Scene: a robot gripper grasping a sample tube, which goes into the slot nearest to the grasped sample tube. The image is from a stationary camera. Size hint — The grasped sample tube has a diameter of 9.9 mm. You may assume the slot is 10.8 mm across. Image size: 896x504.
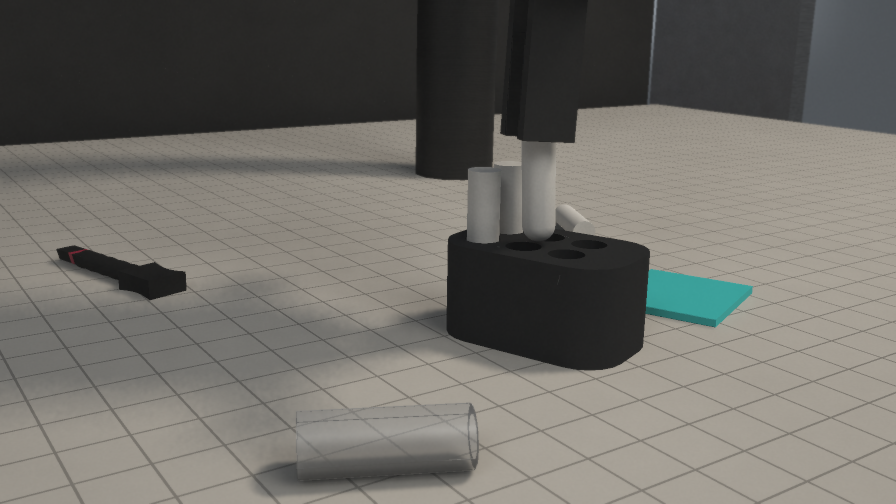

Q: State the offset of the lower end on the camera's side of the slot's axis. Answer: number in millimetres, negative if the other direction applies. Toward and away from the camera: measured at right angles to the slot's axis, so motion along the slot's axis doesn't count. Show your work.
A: Lower end at [538, 240], slot at [523, 246]
Gap along the axis ≈ 1.4 mm
Pushed straight in, it lands at [538, 245]
Its miss has a component of 1.6 px further from the camera
Scale that way ≈ 0.84 px/mm
Offset = 1.6 / 0.84 = 1.9 mm
Answer: -1.9
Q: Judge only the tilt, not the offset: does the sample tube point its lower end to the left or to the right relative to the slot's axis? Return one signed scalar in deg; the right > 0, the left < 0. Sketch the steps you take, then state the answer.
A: Lower end at [538, 240]
20 mm back along its center line: [538, 173]
If it were straight, that would be at [541, 174]
The difference has a component of 2.7 px to the left
At about 3.45 px/mm, that's 2.7 / 3.45 = 0.8 mm
Its rear end leans asin(0.8 / 20) = 2° that way, so its lower end points to the right
Answer: 2
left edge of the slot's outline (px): [505, 245]
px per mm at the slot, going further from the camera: 0.9
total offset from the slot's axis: 4.8 mm
